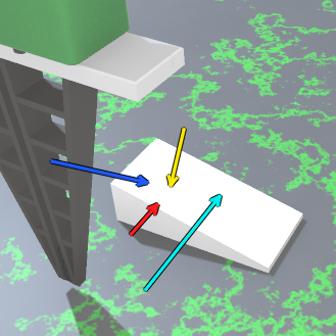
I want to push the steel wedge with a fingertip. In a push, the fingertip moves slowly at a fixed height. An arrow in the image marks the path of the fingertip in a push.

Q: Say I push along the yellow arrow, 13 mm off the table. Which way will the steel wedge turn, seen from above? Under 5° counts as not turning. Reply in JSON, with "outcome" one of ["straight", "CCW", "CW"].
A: {"outcome": "CCW"}
